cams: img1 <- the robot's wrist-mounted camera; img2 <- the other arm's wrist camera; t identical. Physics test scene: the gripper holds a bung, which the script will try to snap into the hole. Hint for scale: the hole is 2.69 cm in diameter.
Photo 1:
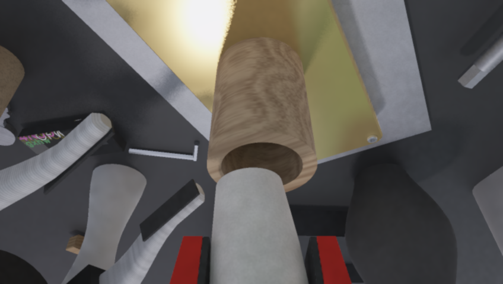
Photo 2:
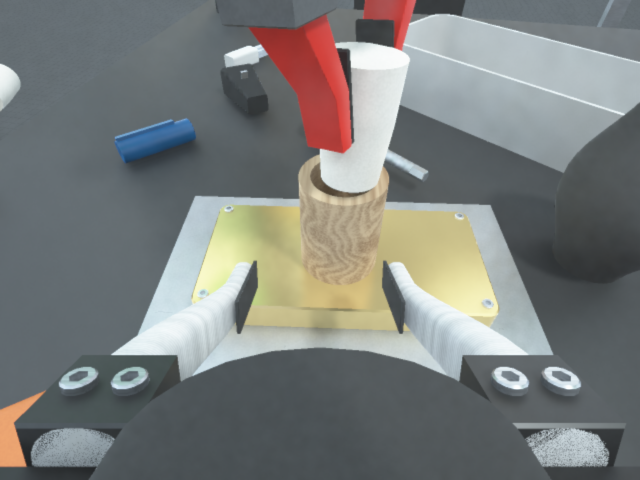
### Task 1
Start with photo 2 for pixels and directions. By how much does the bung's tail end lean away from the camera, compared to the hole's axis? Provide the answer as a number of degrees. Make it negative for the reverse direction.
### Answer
+4
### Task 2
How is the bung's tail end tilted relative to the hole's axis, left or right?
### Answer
Right
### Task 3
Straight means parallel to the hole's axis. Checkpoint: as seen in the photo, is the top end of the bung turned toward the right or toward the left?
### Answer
right
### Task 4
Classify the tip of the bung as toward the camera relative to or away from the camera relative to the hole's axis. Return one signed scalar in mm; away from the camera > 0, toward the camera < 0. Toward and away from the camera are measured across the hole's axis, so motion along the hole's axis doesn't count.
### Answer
-6
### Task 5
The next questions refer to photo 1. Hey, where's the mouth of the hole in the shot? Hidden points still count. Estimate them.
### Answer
[261, 167]
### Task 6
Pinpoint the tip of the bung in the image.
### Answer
[249, 186]
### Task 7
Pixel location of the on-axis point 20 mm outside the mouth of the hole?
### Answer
[263, 224]
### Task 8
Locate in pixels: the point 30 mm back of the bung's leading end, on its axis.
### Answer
[258, 279]
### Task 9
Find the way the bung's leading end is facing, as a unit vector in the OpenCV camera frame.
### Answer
[-0.09, -0.77, 0.63]
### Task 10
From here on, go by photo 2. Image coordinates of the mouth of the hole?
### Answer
[343, 176]
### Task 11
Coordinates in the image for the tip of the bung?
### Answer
[349, 176]
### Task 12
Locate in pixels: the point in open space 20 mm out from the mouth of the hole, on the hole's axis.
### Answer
[346, 131]
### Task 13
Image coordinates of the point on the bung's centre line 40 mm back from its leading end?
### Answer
[363, 66]
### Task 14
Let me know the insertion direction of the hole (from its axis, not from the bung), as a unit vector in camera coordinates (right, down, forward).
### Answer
[-0.01, 0.70, 0.71]
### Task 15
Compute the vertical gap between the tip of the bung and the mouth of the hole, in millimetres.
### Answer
4 mm
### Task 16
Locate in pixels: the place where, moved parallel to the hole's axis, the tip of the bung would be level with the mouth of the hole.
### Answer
[348, 185]
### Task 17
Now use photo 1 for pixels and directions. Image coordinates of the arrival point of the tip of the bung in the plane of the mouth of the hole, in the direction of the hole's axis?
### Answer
[249, 175]
